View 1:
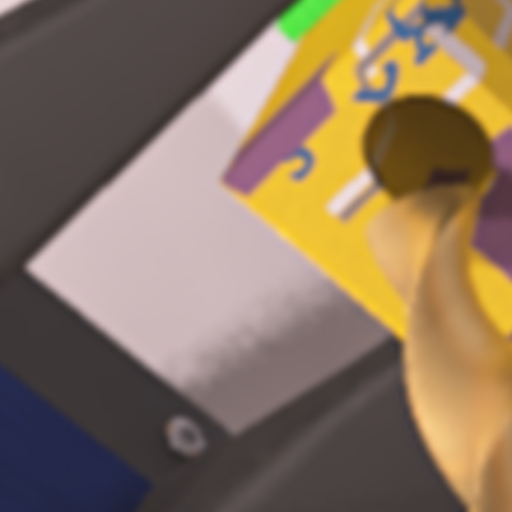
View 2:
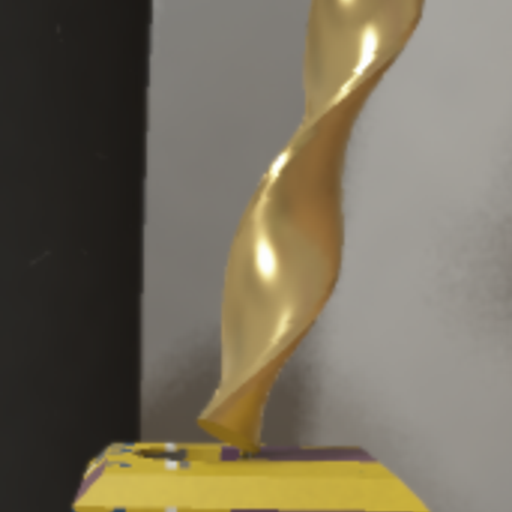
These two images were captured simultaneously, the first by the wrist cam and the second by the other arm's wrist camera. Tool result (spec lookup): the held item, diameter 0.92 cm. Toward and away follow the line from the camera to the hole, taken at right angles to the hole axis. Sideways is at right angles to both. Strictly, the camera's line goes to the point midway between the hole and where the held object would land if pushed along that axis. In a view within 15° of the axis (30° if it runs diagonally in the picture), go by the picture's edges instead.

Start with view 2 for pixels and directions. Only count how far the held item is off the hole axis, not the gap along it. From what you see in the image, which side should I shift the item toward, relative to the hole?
The left
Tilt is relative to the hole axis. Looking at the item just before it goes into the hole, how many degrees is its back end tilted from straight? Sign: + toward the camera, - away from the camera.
-17°
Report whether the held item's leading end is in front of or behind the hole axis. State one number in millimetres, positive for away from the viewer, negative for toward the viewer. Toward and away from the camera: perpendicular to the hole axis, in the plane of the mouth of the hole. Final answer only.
-3.1
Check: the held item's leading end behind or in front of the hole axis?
in front
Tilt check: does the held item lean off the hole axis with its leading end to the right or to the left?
left
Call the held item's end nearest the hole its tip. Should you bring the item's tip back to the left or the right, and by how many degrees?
The right, 16°
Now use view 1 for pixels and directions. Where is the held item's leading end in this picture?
[423, 215]
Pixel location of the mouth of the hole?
[428, 154]
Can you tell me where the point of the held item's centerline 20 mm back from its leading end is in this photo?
[472, 367]
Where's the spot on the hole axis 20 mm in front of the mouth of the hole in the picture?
[362, 304]
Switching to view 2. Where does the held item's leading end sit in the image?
[229, 436]
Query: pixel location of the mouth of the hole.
[194, 453]
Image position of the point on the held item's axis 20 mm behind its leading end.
[302, 206]
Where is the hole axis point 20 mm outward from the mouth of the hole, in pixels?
[200, 207]
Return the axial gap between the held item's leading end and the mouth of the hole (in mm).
1.8
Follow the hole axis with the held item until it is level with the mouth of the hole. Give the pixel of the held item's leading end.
[228, 459]
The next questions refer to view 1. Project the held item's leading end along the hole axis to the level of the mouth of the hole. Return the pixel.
[428, 202]
